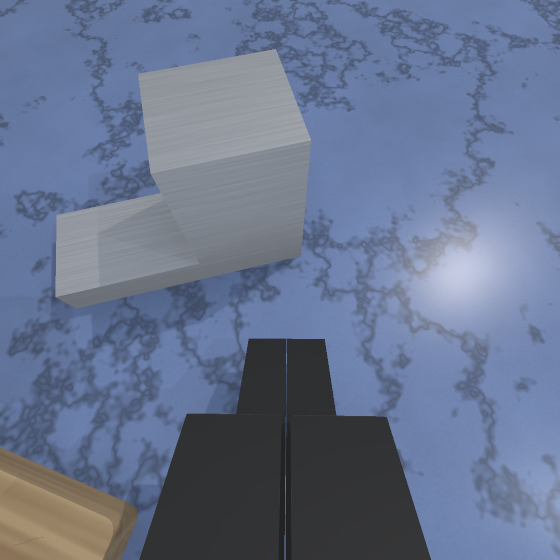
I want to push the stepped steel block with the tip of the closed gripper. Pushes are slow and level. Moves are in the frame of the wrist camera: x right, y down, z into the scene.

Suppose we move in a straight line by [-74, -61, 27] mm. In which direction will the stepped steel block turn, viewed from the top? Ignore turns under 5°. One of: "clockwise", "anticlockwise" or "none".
clockwise

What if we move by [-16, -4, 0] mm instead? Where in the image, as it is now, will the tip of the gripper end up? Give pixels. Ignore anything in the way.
[240, 345]
